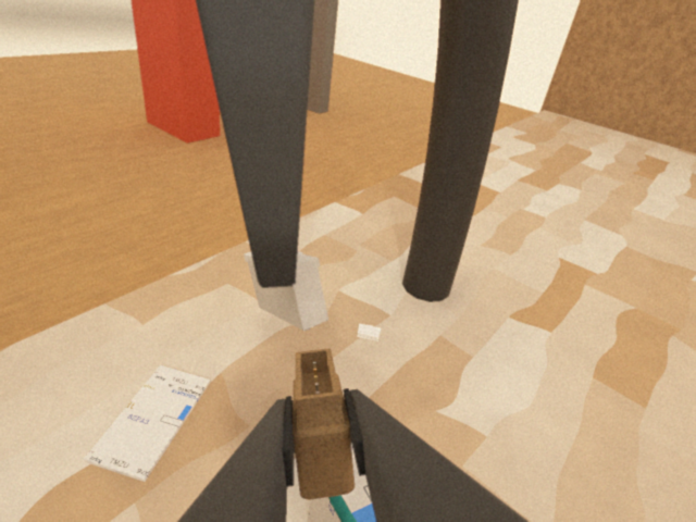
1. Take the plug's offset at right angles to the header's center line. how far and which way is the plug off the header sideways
4.3 mm left

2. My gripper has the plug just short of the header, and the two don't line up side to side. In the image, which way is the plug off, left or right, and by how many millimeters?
Left, 4.3 mm

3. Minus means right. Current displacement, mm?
4.3 mm

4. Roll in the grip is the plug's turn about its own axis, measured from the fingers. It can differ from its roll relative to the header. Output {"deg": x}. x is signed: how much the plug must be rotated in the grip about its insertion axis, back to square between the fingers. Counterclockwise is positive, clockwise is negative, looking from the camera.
{"deg": -28}

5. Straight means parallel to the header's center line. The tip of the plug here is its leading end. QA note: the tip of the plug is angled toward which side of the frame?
Right

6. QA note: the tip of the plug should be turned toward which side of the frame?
Left

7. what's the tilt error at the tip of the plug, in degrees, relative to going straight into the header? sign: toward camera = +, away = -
-4°

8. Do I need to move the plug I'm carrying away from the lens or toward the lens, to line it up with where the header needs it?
I need to move it toward the lens.

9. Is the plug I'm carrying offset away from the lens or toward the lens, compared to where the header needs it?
It's offset away from the lens.

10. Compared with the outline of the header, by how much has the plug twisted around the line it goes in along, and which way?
Anticlockwise, 28°.

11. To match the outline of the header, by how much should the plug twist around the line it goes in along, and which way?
Clockwise, 28°.
